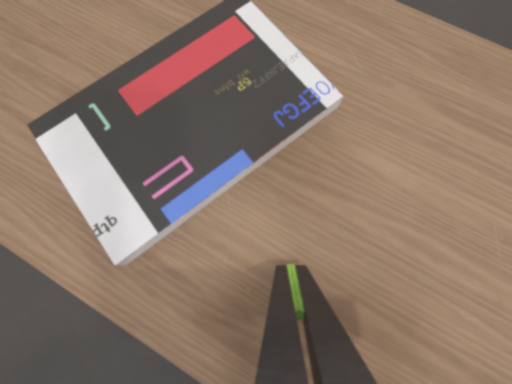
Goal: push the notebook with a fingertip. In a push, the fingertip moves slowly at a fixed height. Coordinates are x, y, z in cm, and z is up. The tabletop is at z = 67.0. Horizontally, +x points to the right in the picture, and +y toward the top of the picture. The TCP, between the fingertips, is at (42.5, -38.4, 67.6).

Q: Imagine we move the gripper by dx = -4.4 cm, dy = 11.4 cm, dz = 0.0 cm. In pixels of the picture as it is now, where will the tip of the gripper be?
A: (213, 74)

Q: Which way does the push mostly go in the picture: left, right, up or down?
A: up

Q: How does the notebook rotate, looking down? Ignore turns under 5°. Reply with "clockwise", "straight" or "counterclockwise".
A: counterclockwise

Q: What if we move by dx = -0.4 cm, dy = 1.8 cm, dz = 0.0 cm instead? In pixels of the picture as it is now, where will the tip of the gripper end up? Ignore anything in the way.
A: (281, 233)

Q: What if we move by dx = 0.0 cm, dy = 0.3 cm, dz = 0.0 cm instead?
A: (290, 263)

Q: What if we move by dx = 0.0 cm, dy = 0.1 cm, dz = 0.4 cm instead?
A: (291, 268)

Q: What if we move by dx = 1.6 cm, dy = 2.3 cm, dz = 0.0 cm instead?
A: (318, 223)

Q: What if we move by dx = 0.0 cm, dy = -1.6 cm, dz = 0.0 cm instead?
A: (291, 303)
